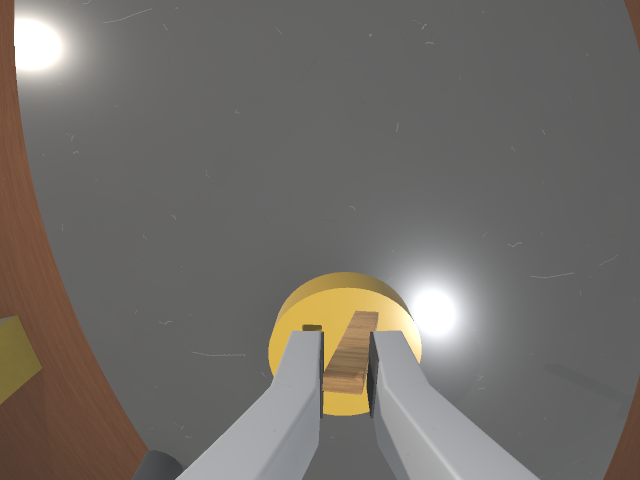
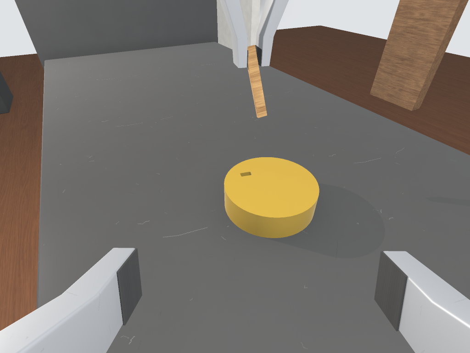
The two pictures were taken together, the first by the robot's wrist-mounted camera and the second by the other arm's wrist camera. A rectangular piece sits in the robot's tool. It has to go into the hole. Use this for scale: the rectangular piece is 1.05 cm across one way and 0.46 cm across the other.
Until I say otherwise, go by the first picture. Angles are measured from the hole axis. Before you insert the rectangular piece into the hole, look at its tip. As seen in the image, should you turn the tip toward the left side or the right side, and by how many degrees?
The left side, 10 degrees

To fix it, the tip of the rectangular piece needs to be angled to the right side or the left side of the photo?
It needs to be angled to the left side.

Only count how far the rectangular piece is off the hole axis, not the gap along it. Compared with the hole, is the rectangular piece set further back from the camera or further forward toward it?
Further forward

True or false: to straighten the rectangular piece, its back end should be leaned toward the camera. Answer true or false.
false

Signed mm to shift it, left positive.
28.1 mm

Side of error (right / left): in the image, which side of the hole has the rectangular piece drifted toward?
Right

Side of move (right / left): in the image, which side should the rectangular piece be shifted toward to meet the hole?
Left
